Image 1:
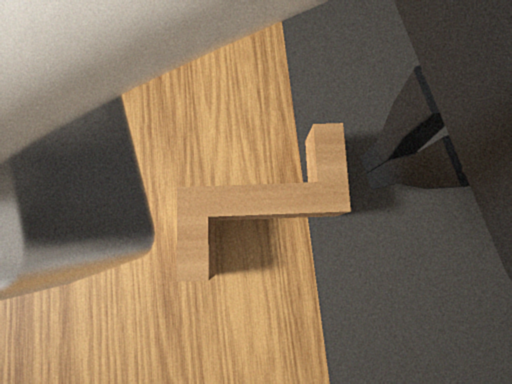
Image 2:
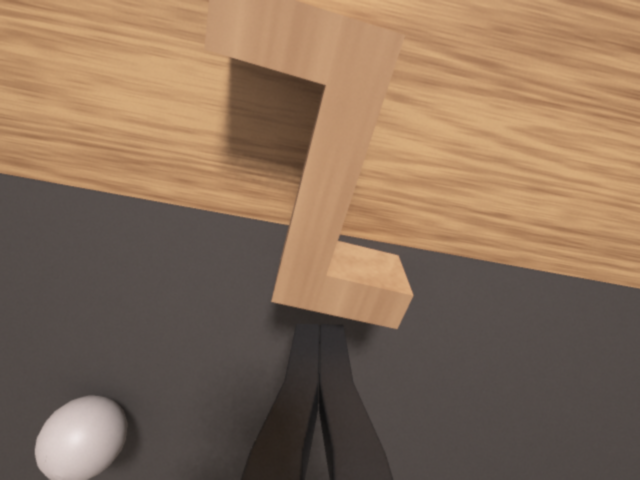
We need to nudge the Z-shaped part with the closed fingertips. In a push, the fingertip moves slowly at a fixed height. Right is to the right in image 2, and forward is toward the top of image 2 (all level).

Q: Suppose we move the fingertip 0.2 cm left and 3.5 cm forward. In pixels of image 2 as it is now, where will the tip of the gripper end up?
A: [315, 270]

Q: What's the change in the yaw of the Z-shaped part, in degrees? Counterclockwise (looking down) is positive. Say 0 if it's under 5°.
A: 0
